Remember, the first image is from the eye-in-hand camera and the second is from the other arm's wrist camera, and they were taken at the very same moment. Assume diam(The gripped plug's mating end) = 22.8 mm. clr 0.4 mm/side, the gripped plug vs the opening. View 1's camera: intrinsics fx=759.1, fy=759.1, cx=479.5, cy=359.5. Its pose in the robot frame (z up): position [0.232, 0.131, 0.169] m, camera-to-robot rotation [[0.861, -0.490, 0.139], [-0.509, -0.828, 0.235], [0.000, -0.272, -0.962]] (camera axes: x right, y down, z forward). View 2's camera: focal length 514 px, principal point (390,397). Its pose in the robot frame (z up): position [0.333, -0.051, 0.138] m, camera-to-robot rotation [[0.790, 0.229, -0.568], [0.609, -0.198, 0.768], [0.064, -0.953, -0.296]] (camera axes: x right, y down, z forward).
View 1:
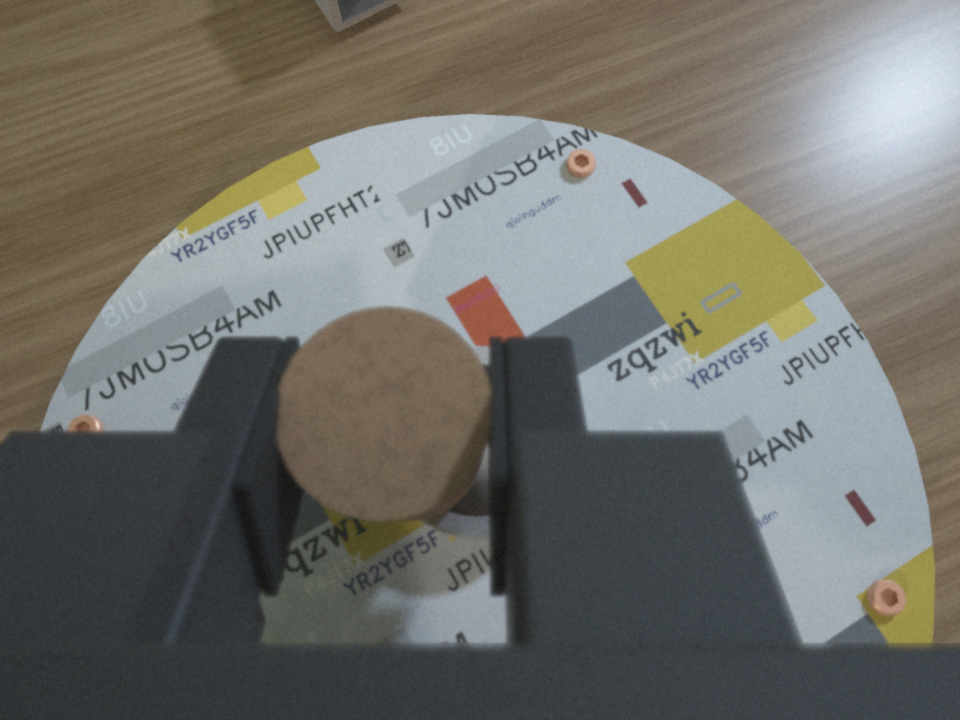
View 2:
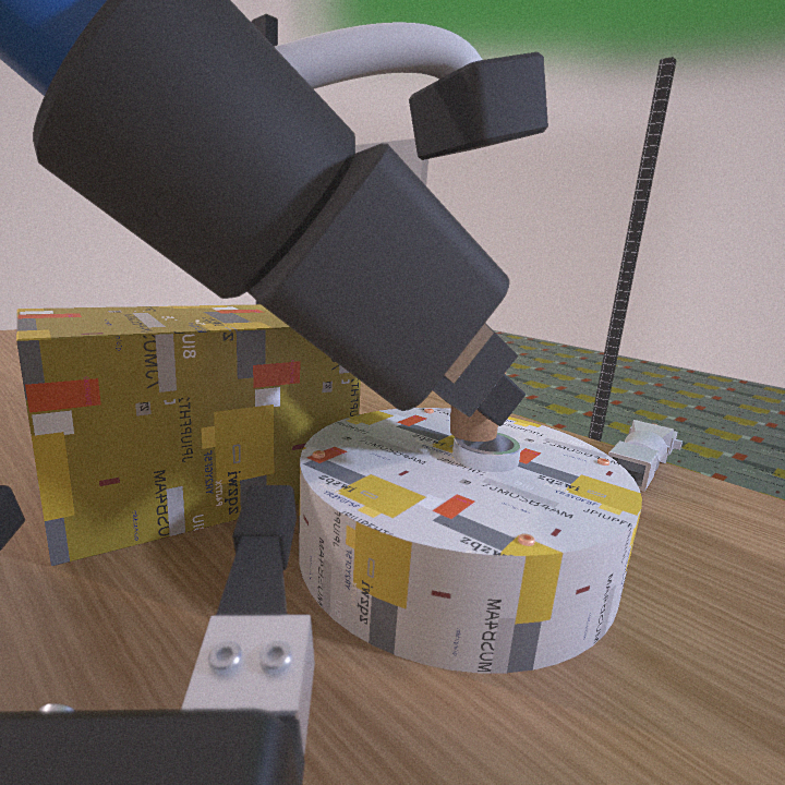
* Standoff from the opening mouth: 0.5 mm
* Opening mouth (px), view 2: (487,441)
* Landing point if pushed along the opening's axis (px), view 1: (411,448)
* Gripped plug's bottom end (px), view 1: (411,448)
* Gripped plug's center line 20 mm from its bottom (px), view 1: (396,426)
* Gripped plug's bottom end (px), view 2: (473,432)
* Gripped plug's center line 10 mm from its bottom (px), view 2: (475,412)
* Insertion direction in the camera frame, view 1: [0.00, 0.27, 0.96]

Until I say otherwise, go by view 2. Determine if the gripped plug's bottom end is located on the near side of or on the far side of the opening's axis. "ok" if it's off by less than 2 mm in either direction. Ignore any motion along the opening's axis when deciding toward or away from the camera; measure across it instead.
Far side

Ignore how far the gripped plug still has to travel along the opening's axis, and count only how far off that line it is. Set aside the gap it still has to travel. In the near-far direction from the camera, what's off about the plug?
It's too far from the camera.

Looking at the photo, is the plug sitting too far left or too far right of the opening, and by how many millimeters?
Too far left, 6.8 mm

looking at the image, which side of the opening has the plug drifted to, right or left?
left
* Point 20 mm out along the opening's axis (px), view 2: (492,399)
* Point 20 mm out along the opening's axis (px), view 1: (475,410)
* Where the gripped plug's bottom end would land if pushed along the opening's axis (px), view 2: (473,433)

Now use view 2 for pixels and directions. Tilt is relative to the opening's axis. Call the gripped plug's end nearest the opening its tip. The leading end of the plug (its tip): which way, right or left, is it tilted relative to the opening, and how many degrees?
Right, 2°

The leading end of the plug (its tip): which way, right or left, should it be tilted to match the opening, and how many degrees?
Left, 2°
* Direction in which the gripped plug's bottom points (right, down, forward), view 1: [0.01, 0.25, 0.97]
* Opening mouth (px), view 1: (476,438)
